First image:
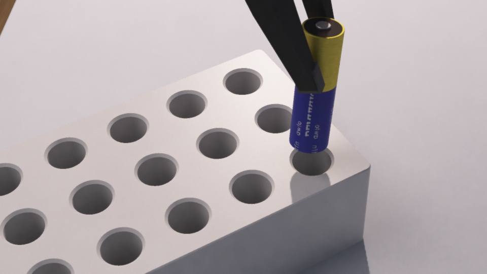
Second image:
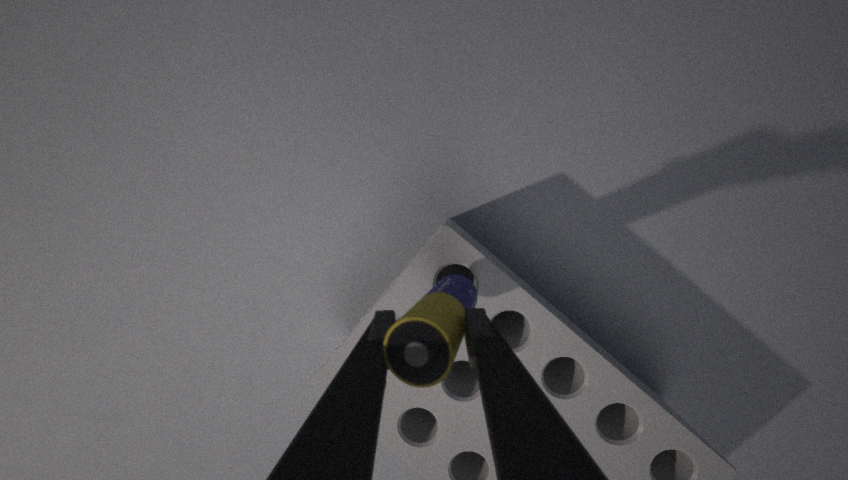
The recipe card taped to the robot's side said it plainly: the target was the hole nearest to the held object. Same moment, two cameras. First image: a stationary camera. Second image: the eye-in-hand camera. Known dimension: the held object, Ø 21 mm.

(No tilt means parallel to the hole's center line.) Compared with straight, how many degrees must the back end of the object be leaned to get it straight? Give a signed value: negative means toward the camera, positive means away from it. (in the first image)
-8°

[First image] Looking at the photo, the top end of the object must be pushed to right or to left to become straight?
left

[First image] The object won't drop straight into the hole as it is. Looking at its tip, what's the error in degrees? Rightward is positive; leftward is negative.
-4°

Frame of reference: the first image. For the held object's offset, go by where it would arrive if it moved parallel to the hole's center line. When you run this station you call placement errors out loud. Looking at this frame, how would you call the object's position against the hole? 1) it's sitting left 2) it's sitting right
1

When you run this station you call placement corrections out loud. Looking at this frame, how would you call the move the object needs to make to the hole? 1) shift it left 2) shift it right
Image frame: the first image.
2

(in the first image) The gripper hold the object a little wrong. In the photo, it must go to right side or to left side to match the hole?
Right side
